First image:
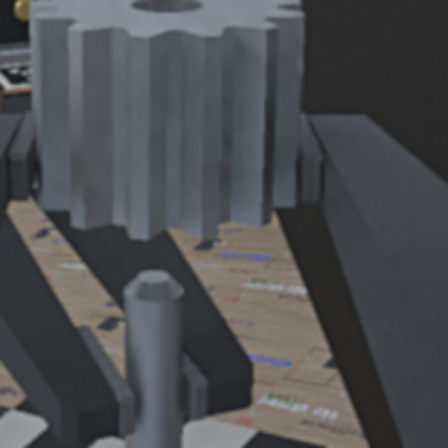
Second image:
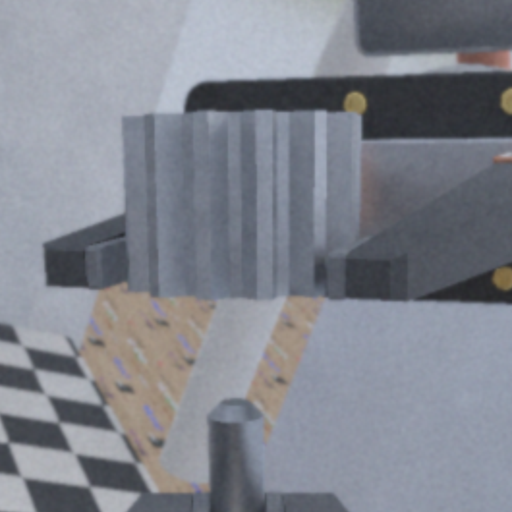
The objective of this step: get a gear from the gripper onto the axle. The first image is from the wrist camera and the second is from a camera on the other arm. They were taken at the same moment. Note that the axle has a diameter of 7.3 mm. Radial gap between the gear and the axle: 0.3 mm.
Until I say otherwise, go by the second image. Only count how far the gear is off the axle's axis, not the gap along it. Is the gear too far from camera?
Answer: Yes
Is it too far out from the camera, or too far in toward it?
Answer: Too far out from the camera, 7.0 mm.
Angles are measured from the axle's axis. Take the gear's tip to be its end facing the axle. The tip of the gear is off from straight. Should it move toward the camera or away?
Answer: away
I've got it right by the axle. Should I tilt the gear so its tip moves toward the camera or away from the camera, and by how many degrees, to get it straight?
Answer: Tip away from the camera, 2°
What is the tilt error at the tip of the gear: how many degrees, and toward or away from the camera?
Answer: 2° toward the camera
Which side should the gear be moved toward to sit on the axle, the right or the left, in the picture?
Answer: left
